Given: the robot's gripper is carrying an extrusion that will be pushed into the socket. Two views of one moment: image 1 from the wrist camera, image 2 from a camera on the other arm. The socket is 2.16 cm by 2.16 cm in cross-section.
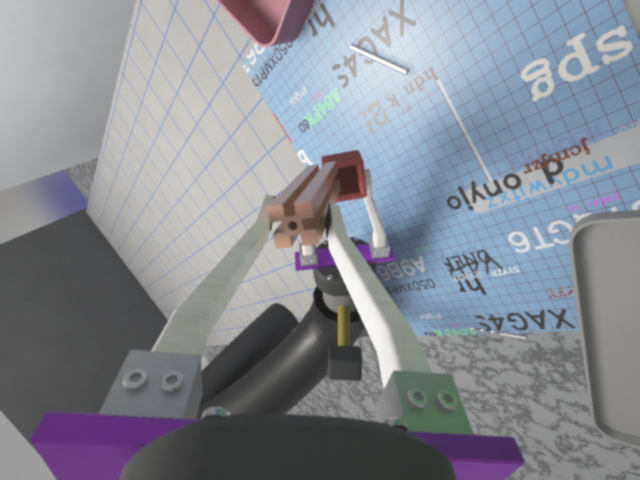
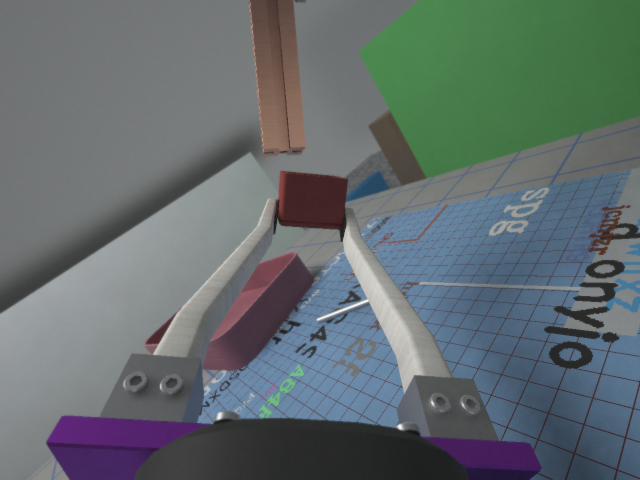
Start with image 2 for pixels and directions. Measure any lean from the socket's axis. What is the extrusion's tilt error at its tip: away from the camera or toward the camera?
The tip is off by 9° toward the camera.

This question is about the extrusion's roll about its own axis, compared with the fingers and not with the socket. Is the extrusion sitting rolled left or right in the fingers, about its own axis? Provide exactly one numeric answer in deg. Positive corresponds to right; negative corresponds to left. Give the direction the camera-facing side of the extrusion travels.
20

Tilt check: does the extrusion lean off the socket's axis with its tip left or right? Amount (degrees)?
right, 10 degrees

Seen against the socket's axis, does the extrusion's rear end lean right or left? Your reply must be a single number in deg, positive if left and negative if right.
10

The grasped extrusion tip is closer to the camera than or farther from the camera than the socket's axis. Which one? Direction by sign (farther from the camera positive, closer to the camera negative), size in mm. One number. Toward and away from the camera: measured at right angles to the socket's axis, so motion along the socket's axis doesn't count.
8

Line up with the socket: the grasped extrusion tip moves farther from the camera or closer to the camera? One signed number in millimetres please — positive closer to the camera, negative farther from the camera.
8

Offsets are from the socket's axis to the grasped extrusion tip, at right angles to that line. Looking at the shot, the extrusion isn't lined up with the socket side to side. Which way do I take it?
Right

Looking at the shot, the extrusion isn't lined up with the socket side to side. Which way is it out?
Left
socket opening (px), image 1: (345, 182)
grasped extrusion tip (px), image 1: (324, 177)
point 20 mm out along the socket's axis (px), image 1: (347, 192)
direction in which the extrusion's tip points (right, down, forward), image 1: [0.15, -0.38, 0.91]
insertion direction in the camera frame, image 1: [-0.03, -0.51, 0.86]
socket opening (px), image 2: (312, 174)
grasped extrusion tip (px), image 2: (283, 151)
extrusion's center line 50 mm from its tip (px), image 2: (274, 50)
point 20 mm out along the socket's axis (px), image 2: (315, 132)
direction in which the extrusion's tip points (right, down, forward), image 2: [0.08, 0.99, 0.07]
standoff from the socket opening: 10 mm
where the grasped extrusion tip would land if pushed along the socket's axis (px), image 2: (282, 171)
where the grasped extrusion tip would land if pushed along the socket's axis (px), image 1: (323, 172)

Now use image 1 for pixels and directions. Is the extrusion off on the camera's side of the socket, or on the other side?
the camera's side

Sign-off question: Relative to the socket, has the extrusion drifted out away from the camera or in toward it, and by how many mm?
In toward the camera, 10 mm
